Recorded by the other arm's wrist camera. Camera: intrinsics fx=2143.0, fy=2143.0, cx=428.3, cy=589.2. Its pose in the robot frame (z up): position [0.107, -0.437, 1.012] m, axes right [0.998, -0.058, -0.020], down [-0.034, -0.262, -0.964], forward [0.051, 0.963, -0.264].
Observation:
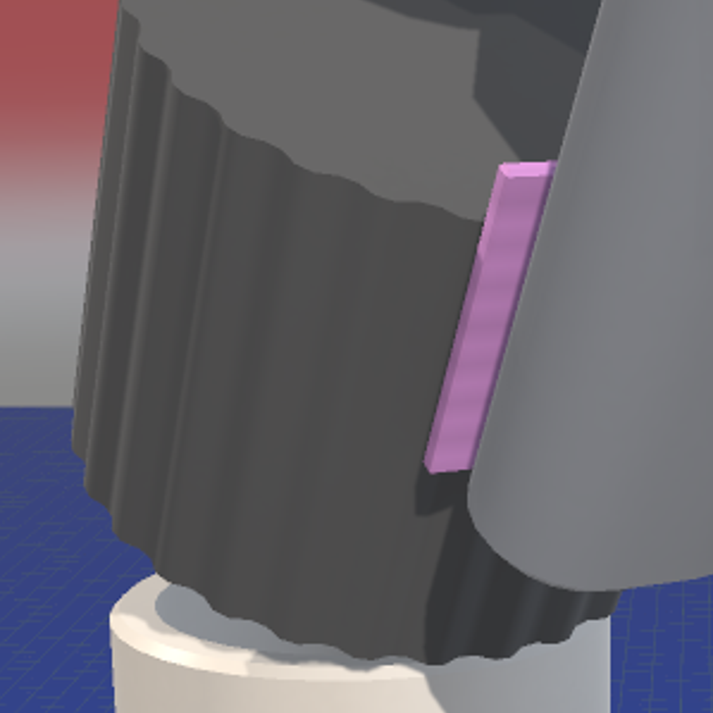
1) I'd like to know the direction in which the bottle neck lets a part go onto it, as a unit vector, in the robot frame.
[0.00, 0.00, -1.00]

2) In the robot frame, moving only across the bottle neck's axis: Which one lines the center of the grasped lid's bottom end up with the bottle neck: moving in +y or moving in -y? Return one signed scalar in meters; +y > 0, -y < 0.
0.0003

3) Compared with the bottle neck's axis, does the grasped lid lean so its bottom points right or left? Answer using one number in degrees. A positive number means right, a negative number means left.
-12

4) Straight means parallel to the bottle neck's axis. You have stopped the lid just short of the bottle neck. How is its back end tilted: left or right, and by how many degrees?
Right, 12°

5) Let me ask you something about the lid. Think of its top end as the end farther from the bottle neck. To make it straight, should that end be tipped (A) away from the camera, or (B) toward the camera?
A

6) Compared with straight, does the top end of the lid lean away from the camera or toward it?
toward

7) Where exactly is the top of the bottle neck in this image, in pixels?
[360, 595]

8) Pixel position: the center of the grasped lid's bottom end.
[373, 452]

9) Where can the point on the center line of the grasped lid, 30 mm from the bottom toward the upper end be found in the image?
[471, 32]

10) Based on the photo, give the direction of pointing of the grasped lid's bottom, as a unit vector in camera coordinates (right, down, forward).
[-0.20, 0.73, 0.65]

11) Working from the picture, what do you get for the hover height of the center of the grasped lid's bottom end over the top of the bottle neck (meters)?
0.0095 m

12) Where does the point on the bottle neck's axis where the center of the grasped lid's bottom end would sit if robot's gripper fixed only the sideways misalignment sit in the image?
[356, 452]

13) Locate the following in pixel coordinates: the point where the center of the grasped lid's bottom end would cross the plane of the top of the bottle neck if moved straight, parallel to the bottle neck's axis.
[377, 595]
